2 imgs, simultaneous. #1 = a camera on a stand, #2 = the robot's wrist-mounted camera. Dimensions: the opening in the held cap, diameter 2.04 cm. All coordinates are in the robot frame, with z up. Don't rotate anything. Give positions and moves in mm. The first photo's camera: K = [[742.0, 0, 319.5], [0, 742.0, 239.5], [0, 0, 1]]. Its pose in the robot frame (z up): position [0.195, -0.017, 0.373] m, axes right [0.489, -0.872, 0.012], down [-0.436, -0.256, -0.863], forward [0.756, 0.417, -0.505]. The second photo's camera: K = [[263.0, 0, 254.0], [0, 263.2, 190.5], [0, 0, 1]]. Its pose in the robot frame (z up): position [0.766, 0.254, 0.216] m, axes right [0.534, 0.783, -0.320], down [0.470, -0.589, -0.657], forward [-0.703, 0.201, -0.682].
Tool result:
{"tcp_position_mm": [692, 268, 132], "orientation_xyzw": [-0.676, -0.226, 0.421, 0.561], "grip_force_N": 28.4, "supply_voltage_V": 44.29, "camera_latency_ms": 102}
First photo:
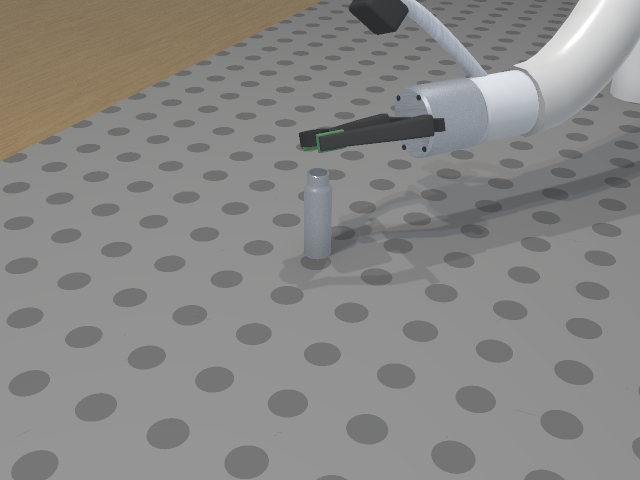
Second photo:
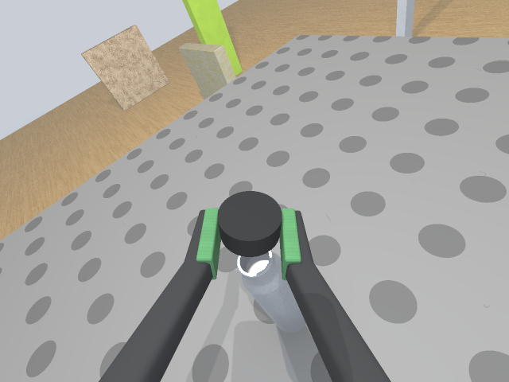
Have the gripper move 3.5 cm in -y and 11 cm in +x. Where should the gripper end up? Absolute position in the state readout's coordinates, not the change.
[802, 233, 132]
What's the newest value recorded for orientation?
[-0.676, -0.226, 0.421, 0.561]
